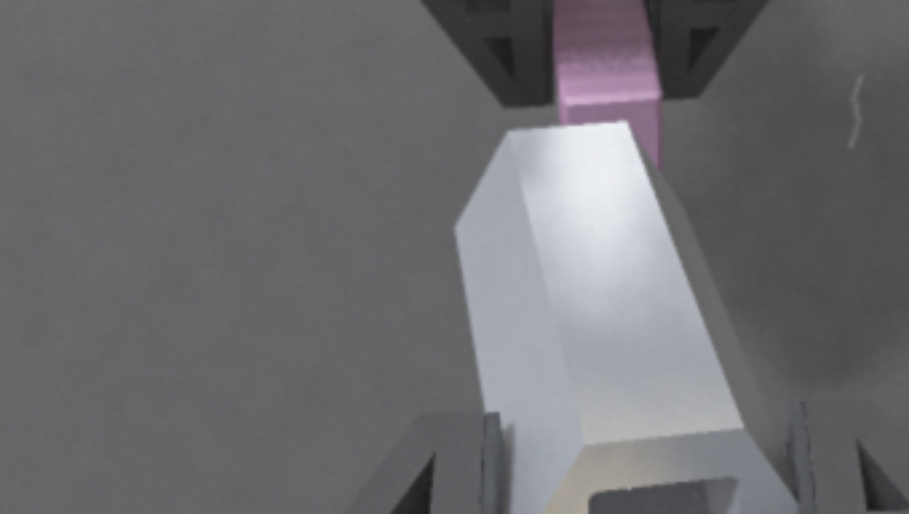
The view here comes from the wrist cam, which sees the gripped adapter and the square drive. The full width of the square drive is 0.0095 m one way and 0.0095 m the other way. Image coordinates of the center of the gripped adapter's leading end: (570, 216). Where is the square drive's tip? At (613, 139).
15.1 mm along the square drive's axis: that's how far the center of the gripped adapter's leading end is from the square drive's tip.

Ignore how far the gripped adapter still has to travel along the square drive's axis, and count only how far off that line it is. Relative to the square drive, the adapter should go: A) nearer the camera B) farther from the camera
B

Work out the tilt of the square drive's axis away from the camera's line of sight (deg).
34 degrees

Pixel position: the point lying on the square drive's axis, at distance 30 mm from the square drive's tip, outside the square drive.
(643, 346)

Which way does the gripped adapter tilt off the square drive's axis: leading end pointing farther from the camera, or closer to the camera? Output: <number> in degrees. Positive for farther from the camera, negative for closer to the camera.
7

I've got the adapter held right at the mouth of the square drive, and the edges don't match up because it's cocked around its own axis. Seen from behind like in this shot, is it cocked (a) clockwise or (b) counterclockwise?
a

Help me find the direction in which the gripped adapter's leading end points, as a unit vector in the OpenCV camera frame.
[-0.18, -0.57, 0.80]

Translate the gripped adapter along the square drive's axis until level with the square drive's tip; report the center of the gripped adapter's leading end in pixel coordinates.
(560, 120)

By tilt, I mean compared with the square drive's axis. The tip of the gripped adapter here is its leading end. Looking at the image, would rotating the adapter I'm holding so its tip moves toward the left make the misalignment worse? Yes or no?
Yes

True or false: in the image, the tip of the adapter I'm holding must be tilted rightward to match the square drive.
True
